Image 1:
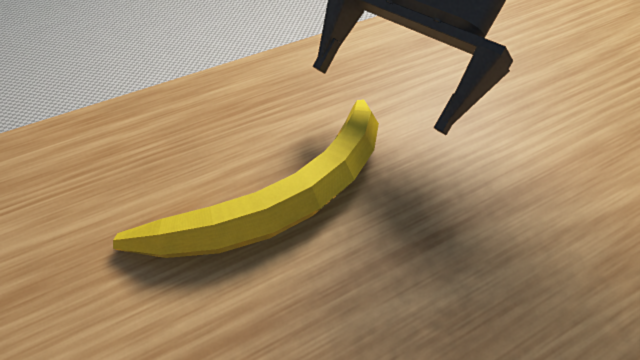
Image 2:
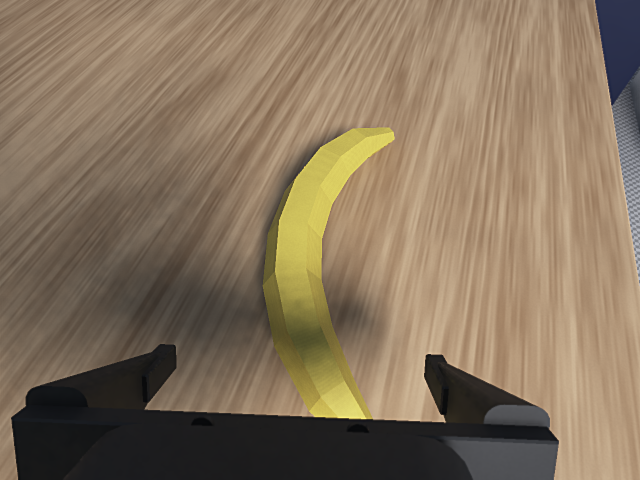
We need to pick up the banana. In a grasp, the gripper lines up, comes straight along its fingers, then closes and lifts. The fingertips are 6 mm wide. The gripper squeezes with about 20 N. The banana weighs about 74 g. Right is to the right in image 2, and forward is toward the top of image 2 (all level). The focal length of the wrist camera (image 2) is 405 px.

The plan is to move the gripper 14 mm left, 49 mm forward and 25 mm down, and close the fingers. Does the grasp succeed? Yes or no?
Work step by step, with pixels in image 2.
Open fingertips: (183, 273) and (367, 279)
Their height above the table: 11 mm
Way in: clear.
The fingers overlap it by 20 mm from their tips.
Width at the pads: 27 mm
Once gripped, the pads press on it about 5° from head-on.
Weight: about 74 g
Center of mass: (317, 239)
The pads can hold that.
Answer: Yes

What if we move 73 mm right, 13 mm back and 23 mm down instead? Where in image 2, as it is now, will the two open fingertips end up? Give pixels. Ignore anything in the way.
(378, 411) and (611, 421)

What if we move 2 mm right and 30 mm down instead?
(201, 381) and (413, 389)

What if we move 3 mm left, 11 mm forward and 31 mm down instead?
(195, 356) and (398, 364)
